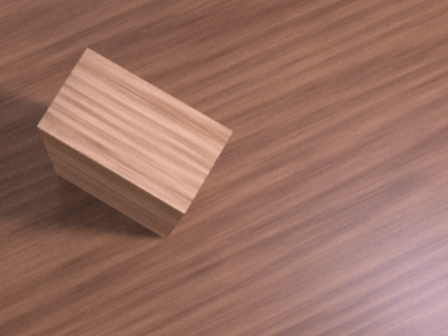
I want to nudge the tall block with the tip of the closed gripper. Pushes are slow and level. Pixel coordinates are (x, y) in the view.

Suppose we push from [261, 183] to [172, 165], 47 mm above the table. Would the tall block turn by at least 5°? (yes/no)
no

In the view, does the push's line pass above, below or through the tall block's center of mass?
Through it

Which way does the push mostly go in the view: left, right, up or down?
left
